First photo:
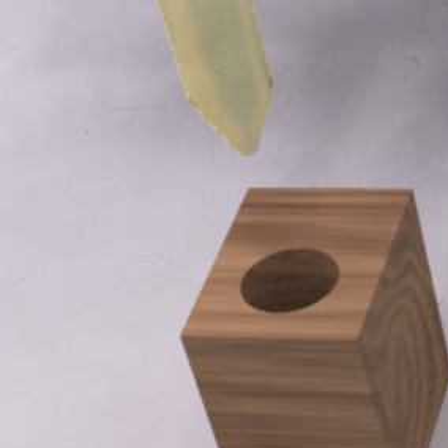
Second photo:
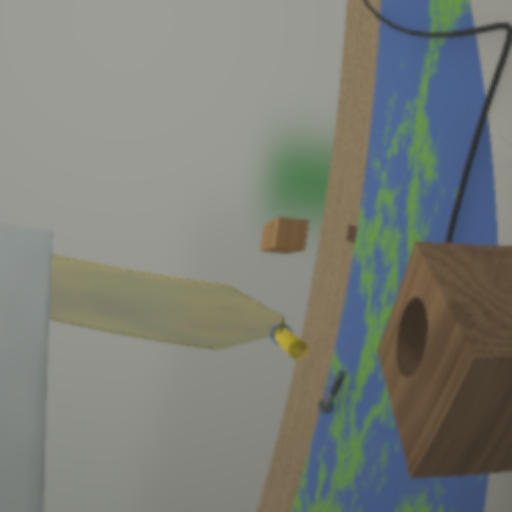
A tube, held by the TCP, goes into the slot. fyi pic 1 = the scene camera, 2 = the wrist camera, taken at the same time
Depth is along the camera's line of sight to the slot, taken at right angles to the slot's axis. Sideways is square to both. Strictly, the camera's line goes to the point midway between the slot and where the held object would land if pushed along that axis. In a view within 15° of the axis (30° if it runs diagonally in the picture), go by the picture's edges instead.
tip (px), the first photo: (248, 150)
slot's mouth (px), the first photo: (289, 279)
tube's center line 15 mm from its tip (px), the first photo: (221, 56)
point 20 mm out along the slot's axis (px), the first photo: (258, 168)
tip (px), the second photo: (282, 324)
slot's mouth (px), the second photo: (411, 337)
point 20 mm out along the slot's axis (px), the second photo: (302, 330)
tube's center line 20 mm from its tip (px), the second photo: (166, 309)
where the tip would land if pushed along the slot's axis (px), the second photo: (411, 333)
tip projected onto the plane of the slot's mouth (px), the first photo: (285, 282)

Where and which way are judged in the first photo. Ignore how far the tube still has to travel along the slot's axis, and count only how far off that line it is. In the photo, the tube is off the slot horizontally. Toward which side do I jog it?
The right side

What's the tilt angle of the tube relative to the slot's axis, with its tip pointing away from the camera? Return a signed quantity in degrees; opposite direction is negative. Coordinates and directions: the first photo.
0.0
